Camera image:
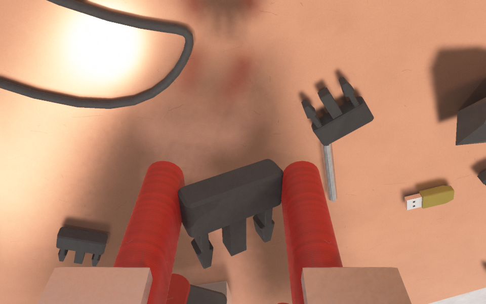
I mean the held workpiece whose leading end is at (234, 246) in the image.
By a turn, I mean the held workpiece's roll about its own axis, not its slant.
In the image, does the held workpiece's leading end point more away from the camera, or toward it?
away

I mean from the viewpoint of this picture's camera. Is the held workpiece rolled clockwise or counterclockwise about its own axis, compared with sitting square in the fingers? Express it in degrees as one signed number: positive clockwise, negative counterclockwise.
-28

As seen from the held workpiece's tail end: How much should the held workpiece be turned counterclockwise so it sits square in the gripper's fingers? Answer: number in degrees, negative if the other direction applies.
-28

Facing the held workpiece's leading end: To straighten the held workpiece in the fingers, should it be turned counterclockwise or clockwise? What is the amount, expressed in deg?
counterclockwise, 28°

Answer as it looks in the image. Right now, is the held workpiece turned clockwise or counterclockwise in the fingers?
counterclockwise
